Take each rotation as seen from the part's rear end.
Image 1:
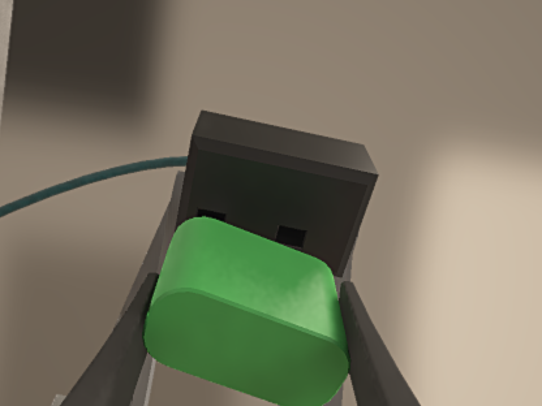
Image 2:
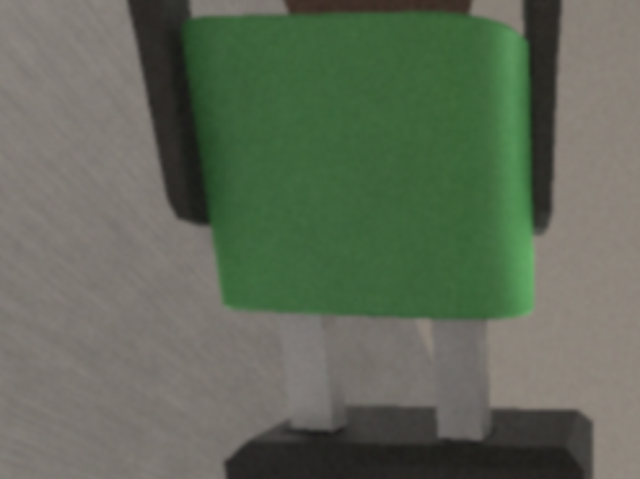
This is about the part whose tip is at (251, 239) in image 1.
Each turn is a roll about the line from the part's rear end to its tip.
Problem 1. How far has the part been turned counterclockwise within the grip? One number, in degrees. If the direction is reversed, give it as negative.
-21
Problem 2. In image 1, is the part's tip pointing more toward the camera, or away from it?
away
